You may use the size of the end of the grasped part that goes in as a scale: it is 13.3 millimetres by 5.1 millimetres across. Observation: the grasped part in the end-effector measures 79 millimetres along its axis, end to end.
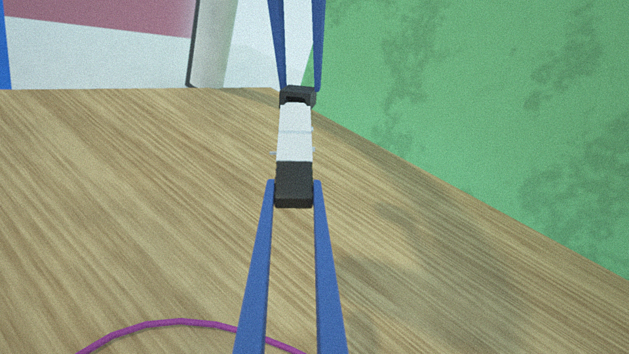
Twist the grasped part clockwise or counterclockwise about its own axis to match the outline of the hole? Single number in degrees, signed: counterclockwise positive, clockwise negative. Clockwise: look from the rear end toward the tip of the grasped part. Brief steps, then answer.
Across its tip, its midline runs from (284, 106) to (306, 106)
Matched to the hole, that would run from (284, 106) to (306, 106)
So it's rolled about 0°
So: 0

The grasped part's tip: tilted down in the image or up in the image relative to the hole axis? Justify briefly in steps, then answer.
Tip at (295, 106)
50 mm back along its center line: (294, 159)
If it were straight, that would be at (270, 130)
The difference has a component of 30.1 px down in the image
At about 2.11 px/mm, that's 30.1 / 2.11 = 14.3 mm
Its rear end leans asin(14.3 / 50) = 17° that way, so its tip points up in the image
So: up

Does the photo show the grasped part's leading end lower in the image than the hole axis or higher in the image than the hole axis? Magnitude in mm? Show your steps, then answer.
Tip at (295, 106), hole at (294, 101)
Gap along the axis ≈ 8.2 mm
Pushed straight in, it lands at (298, 103)
Its miss has a component of 2.1 px down in the image
Scale that way ≈ 1.69 px/mm
Offset = 2.1 / 1.69 = 1.2 mm
So: lower, 1.2 mm

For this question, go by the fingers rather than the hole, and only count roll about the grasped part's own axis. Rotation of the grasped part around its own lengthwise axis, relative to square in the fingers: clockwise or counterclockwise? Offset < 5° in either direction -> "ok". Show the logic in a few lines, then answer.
Across its tip, its midline runs from (284, 106) to (306, 106)
Square in the fingers, that would run from (284, 106) to (306, 106)
So it's rolled about 0°
So: ok

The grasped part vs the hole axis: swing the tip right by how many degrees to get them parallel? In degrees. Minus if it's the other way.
+11

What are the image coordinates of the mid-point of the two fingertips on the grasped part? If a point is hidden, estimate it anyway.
(294, 183)
